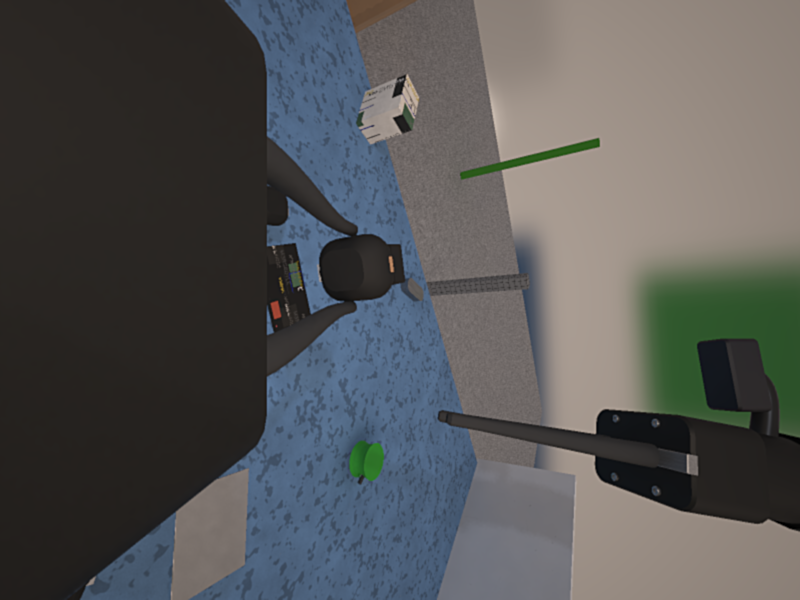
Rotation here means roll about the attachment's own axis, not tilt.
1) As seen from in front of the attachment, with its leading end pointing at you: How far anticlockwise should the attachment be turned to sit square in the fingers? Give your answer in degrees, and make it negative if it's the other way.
6
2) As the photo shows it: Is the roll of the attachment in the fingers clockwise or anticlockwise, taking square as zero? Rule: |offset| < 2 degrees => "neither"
anticlockwise
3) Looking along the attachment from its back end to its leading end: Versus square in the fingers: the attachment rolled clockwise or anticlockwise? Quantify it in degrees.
anticlockwise, 6 degrees
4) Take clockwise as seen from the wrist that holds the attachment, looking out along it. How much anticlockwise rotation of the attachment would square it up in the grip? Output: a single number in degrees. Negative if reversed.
-6
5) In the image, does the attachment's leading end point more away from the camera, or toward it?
away
